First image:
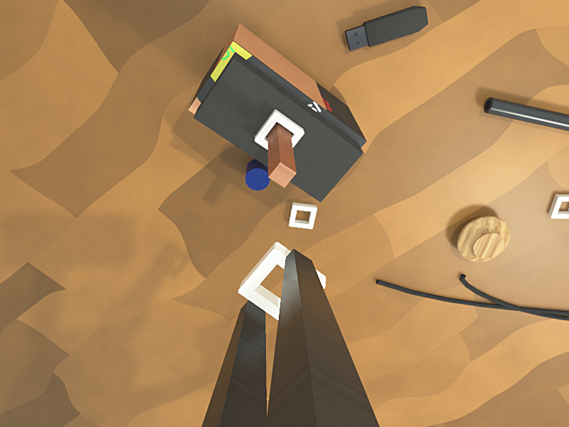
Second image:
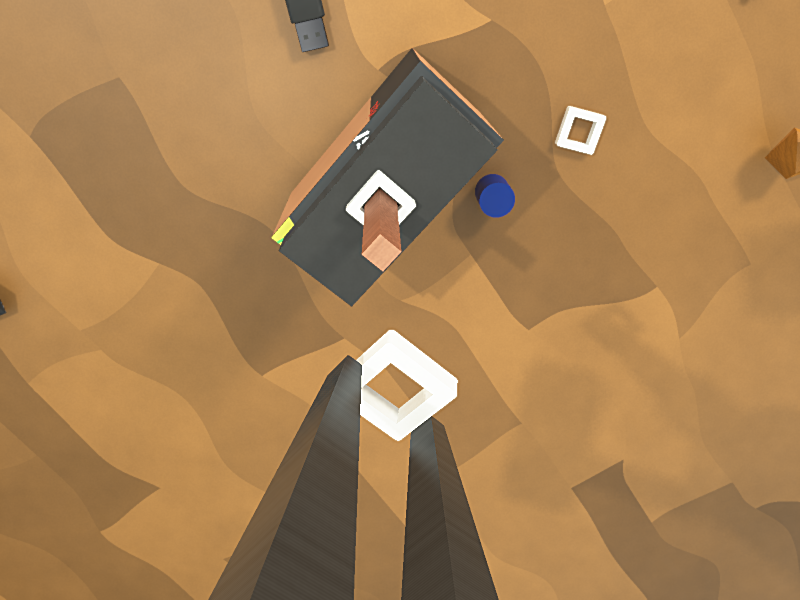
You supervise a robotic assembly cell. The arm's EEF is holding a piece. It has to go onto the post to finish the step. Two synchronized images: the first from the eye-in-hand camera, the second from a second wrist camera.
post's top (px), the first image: x=282, y=175
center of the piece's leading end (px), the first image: x=283, y=280
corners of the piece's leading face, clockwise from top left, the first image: x=276, y=240, x=327, y=277, x=289, y=317, x=240, y=283
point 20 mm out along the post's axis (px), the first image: x=284, y=197
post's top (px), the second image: x=381, y=253
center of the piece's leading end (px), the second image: x=396, y=379
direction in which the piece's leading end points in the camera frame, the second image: [0.09, -0.54, 0.84]
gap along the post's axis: 67 mm
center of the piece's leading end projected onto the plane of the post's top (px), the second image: x=390, y=260
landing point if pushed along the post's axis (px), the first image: x=277, y=181

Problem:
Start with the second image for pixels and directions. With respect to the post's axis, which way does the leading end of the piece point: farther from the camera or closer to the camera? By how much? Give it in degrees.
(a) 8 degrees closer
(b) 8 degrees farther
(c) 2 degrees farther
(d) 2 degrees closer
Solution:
a

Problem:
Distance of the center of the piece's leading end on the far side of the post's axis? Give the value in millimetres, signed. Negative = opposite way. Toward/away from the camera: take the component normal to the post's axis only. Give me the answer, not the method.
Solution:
2
